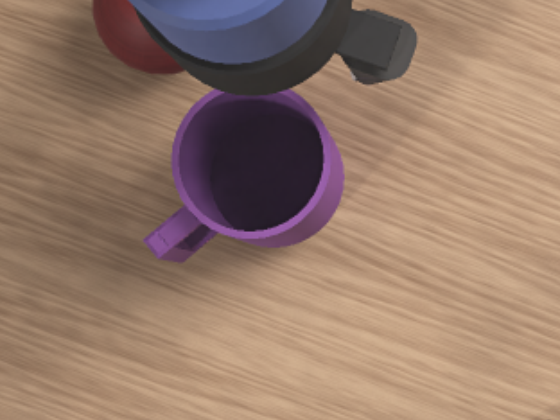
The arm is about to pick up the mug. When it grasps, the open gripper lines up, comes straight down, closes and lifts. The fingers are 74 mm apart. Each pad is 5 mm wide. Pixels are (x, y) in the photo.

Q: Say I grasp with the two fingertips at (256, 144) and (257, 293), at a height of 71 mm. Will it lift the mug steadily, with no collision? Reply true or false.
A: true
